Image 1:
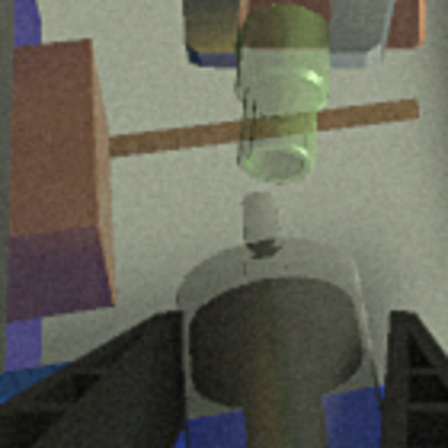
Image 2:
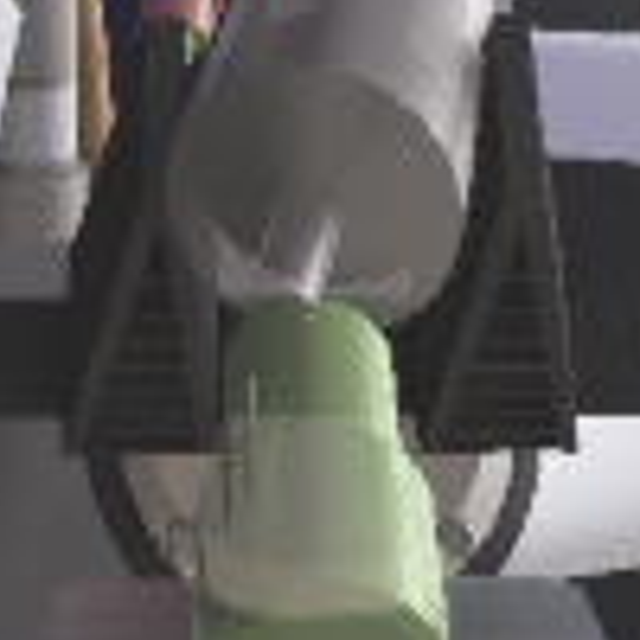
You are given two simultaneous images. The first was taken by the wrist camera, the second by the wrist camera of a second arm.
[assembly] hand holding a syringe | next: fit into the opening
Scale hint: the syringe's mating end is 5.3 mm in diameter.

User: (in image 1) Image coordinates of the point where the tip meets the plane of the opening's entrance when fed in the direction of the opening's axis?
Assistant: (262, 156)

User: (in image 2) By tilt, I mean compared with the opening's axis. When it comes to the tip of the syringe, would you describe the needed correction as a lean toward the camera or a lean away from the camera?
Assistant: Away

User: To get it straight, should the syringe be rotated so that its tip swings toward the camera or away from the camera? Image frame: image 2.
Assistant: Away from the camera

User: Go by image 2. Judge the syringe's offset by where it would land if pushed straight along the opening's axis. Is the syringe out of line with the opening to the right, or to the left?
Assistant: left

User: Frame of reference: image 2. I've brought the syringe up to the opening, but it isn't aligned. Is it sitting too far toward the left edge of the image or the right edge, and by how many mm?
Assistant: The left edge, 1.7 mm

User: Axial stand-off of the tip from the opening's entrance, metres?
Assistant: 0.0069 m

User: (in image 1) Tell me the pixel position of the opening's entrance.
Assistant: (275, 164)

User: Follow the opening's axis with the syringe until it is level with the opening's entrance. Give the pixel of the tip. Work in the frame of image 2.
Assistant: (282, 389)

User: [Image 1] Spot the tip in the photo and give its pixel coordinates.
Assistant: (258, 200)

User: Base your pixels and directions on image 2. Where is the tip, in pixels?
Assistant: (280, 315)

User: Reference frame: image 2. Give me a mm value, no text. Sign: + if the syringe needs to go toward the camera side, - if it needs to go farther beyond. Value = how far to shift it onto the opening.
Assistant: 2.1

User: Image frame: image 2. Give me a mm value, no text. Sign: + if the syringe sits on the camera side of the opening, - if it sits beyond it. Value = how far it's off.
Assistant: -2.1

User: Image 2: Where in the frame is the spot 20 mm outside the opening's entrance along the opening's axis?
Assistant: (298, 168)

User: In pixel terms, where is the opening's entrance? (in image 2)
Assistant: (307, 362)

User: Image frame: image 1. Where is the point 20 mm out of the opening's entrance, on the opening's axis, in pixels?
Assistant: (264, 299)

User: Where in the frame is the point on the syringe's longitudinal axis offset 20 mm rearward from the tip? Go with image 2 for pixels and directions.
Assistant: (323, 158)

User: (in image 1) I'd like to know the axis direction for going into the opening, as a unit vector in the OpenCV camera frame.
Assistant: [0.00, -0.77, 0.63]

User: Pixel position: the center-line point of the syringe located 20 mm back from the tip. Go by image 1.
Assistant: (274, 335)

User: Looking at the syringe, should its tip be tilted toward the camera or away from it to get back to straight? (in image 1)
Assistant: toward

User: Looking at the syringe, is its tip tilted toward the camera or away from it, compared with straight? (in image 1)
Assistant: away
